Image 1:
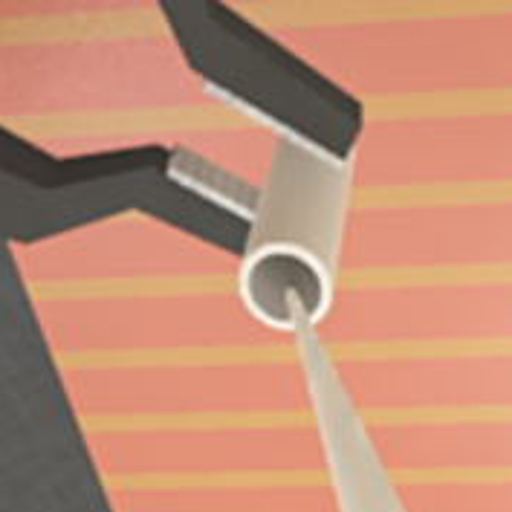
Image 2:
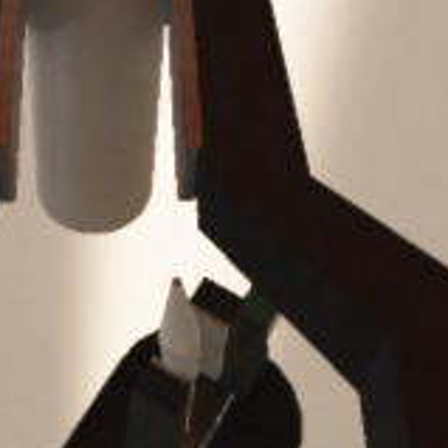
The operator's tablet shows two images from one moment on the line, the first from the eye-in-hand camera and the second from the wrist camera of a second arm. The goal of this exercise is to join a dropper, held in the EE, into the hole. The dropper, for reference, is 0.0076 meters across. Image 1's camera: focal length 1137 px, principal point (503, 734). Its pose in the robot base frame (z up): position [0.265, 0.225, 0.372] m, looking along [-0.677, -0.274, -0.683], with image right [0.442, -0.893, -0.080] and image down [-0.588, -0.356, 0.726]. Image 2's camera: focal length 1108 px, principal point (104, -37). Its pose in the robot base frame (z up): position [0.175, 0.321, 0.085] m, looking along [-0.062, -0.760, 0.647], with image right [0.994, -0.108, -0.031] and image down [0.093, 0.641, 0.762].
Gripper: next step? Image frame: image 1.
Tilt the dropper's tail end 18 degrees to the left, pivoting on its tip. Shift the dropper 11.7 mm away from the viewer. Then guide it straight in.
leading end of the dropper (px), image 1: (290, 293)
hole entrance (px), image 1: (285, 288)
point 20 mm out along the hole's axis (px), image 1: (270, 355)
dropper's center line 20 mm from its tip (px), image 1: (322, 378)
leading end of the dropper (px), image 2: (176, 281)
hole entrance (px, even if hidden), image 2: (94, 184)
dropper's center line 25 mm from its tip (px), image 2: (178, 310)
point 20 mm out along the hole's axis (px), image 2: (94, 262)
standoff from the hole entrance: 22.1 mm
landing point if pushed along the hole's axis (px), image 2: (186, 197)
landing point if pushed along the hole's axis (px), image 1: (305, 221)
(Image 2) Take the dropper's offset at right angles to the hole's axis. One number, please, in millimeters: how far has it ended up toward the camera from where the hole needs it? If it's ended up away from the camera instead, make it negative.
+1.0 mm
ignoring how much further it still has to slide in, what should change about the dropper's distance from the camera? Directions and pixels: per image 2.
make it farther
